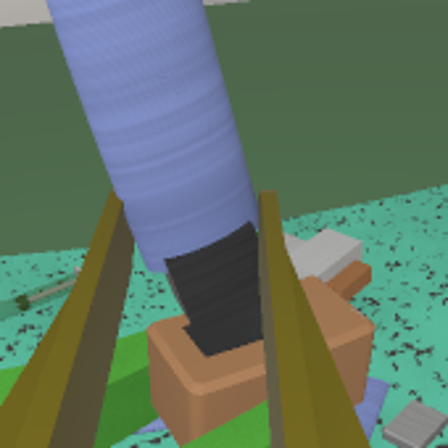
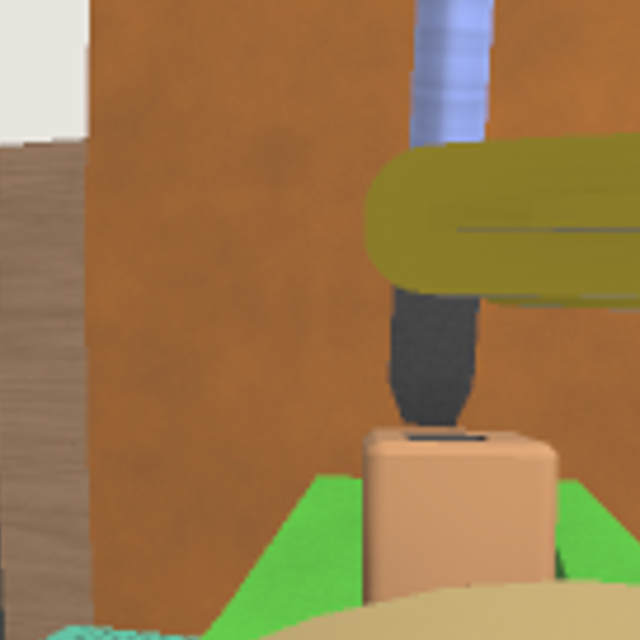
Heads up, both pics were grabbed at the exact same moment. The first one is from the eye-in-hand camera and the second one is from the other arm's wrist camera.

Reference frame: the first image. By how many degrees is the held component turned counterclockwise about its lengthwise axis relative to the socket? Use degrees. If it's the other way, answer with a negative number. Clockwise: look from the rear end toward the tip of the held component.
-5
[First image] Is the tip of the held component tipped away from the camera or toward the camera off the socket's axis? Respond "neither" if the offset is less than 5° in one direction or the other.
Away
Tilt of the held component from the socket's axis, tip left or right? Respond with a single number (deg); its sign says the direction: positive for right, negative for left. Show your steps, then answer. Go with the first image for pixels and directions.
Tip at (229, 312)
50 mm back along its center line: (151, 83)
If it were straight, that would be at (233, 56)
The difference has a component of 78.3 px left
At about 6.51 px/mm, that's 78.3 / 6.51 = 12.0 mm
Its rear end leans asin(12.0 / 50) = 14° that way, so its tip points right
So: 14
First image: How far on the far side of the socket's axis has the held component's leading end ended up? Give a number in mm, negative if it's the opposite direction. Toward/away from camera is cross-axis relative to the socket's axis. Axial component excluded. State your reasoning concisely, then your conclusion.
The first image: tip at (229, 312), socket at (232, 330)
The second image: tip at (430, 413), socket at (444, 437)
Let g be the gap along the axis, d the offset away from the first image's camera, and s the offset to the right in the first image
s ≈ -0.7 mm
In the first image it looks 3.3 mm out along the axis: 0.78 g + 0.63 d = 3.3
In the second image it looks -1.8 mm across the axis (right is positive): -0.91 d + 0.42 s = -1.8
Solving: g = 2.9 mm, d = 1.7 mm
So: 1.7
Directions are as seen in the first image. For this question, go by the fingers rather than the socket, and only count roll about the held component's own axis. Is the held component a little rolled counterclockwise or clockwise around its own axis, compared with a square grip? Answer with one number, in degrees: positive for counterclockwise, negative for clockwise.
24
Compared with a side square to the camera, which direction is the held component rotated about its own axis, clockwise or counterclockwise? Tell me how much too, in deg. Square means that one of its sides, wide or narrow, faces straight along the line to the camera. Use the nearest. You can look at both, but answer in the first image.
10° counterclockwise
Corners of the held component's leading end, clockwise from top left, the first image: (199, 314), (245, 292), (259, 311), (211, 333)
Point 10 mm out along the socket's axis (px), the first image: (233, 287)
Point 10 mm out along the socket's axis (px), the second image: (446, 355)
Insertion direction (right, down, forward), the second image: [-0.02, 0.99, 0.13]
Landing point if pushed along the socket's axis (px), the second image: (430, 436)
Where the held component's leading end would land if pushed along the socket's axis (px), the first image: (229, 324)
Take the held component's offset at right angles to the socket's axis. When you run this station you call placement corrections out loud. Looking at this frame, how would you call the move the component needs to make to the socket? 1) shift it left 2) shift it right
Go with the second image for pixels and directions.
2
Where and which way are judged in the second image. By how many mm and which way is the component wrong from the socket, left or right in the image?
1.8 mm left
